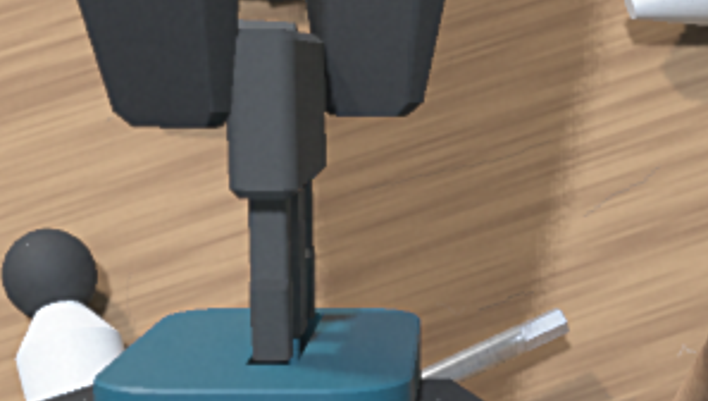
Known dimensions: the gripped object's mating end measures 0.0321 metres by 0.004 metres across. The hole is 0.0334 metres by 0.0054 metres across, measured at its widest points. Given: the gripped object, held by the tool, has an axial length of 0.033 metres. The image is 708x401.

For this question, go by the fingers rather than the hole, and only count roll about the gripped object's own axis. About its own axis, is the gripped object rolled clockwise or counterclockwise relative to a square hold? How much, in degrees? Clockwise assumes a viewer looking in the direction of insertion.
30 degrees counterclockwise
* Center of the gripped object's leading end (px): [286, 335]
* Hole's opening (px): [288, 336]
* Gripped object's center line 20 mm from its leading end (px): [281, 156]
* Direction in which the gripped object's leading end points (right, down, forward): [0.00, 0.97, 0.24]
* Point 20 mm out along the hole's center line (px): [283, 158]
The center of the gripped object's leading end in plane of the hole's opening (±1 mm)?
Yes
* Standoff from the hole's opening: 0.02 cm
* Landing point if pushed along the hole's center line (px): [286, 336]
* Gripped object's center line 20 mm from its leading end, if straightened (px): [281, 156]
